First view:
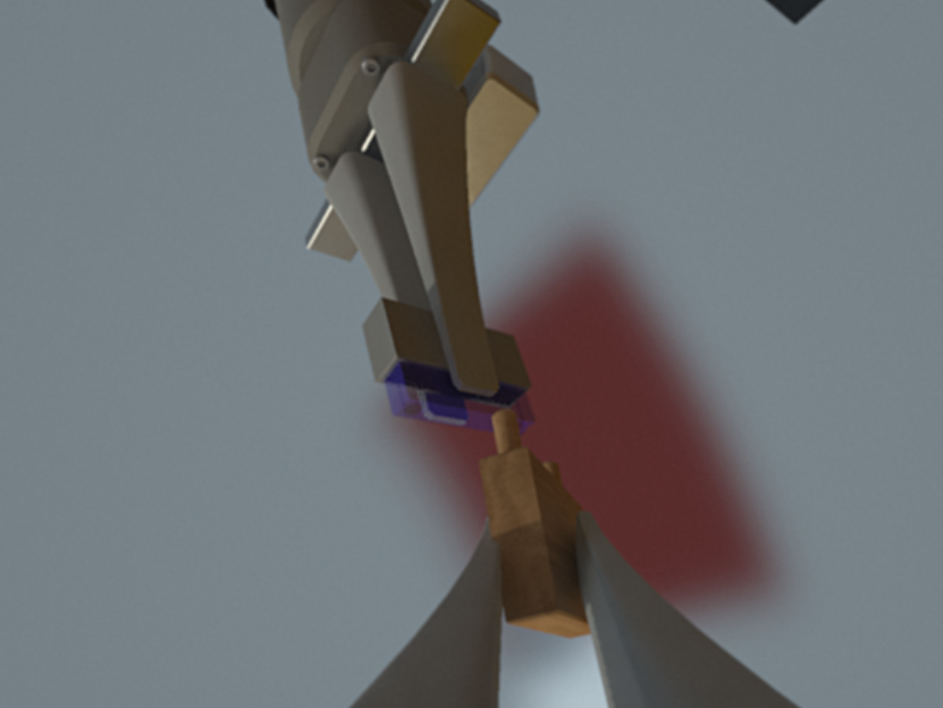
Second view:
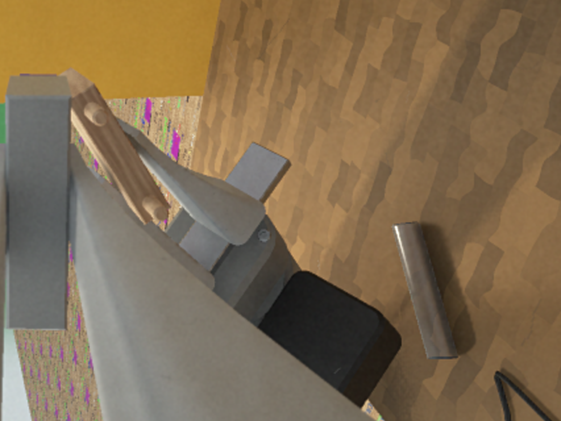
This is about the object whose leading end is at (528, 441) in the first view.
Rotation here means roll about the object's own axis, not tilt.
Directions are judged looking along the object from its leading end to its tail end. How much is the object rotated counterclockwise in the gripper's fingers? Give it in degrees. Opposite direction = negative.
-18
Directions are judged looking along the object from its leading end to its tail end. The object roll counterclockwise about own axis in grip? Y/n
No
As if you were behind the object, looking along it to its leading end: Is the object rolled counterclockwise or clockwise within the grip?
Counterclockwise
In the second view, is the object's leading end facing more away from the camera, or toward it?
Toward
